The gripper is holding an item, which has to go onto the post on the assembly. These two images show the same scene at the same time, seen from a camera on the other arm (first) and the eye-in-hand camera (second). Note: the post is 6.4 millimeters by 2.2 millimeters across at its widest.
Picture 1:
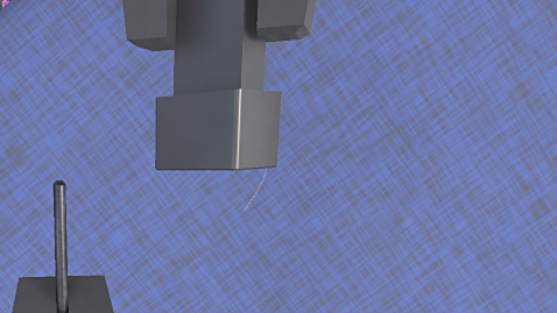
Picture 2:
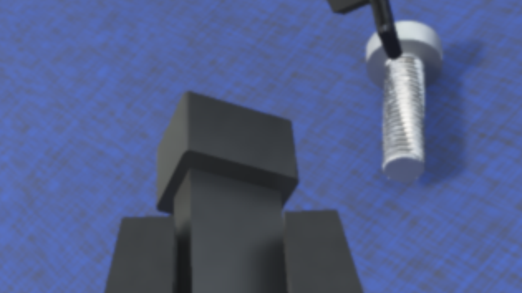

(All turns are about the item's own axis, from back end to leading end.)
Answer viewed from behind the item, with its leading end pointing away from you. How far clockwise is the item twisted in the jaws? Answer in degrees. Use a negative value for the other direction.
24
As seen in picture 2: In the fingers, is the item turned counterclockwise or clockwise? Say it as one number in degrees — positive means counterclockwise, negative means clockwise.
-24
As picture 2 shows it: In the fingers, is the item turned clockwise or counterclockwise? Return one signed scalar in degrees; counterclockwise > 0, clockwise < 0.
-24
